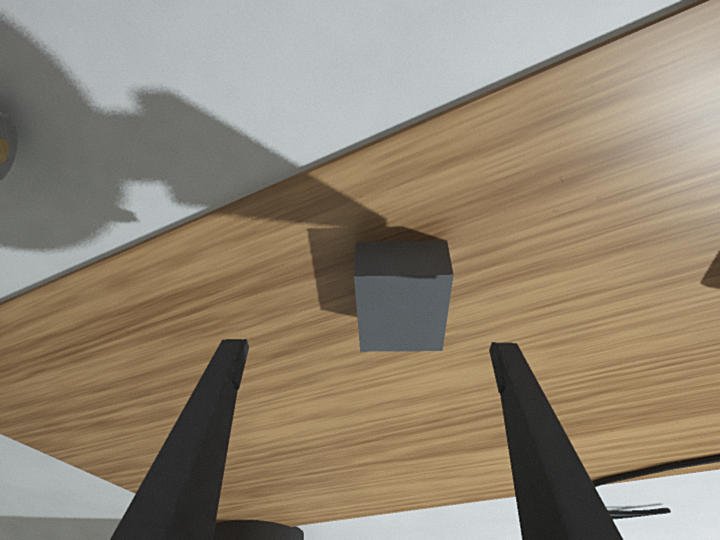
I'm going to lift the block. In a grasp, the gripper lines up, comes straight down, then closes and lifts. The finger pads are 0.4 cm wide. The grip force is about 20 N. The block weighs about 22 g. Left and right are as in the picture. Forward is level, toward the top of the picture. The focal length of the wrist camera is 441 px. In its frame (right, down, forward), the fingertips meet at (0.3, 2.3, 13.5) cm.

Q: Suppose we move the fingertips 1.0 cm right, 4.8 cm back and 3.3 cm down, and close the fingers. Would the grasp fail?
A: Yes

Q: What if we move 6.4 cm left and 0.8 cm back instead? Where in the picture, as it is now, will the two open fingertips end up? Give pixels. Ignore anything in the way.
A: (56, 354) and (284, 357)

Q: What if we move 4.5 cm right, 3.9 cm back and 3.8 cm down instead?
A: (386, 326) and (560, 328)
